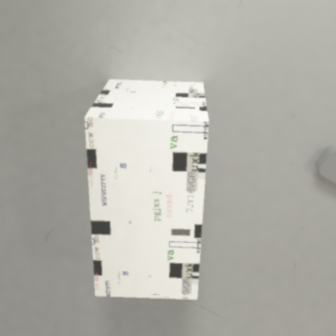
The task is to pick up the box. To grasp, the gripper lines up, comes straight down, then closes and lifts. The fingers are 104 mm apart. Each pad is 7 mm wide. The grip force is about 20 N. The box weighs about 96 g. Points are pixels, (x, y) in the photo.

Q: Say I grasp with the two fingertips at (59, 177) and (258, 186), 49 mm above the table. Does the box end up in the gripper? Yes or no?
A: Yes
